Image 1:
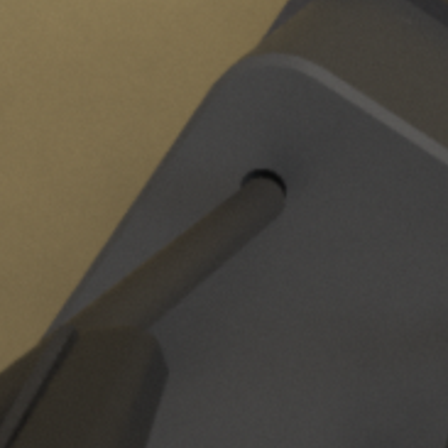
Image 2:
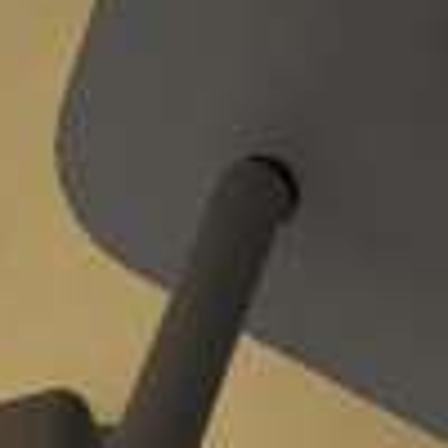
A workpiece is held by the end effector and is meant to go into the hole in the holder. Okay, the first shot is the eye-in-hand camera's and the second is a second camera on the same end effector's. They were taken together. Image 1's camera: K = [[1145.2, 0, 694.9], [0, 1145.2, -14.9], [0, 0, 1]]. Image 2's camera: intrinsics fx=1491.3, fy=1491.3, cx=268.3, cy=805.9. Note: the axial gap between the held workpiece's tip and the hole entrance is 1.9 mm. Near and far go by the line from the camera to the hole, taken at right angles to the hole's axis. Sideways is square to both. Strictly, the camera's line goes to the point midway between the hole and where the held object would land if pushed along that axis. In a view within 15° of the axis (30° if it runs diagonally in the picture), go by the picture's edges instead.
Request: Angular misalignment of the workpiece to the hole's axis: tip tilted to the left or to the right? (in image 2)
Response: left

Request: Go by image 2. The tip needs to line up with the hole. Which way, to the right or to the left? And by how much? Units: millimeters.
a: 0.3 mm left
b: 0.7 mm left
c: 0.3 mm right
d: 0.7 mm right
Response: d

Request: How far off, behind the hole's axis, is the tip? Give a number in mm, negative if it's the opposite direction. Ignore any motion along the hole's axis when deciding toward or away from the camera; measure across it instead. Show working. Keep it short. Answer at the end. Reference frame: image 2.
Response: Image 2: tip at x=253, y=189, hole at x=264, y=193
Image 1: tip at x=266, y=196, hole at x=263, y=190
Let g be the gap along the axis, d the offset away from image 2's camera, and s the offset to the right in image 2
s ≈ -0.7 mm
In image 2 it looks 0.2 mm out along the axis: 0.44 g + 0.9 d + 0.01 s = 0.2
In image 1 it looks 0.3 mm out along the axis: 0.48 g - 0.03 d + 0.87 s = 0.3
Solving: g = 1.9 mm, d = -0.7 mm
=> -0.7

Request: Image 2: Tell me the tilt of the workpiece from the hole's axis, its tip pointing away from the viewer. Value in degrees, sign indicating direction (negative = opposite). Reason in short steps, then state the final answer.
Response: If it were straight, the workpiece would be seen about 26° from end-on
It's seen about 33° from end-on
Its tail end leans 33 - 26 = 7° away from the viewer, so its tip points toward the viewer
=> -7
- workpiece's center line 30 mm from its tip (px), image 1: x=75, y=352
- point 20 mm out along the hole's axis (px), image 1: x=185, y=281
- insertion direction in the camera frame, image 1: [-0.03, -0.22, 0.97]
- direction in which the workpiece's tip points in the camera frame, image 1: [0.13, -0.22, 0.97]
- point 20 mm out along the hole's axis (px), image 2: x=178, y=334
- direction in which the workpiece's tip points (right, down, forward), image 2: [0.20, -0.79, 0.58]
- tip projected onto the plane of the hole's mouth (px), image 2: x=260, y=177
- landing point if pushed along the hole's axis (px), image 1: x=272, y=189

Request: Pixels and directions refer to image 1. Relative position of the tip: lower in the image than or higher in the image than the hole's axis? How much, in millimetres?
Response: higher, 0.1 mm

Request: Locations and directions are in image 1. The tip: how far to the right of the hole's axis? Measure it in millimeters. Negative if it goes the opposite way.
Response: 1.0

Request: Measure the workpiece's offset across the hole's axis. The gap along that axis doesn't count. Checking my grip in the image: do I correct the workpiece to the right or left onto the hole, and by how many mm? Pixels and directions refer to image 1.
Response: Left, 1.0 mm
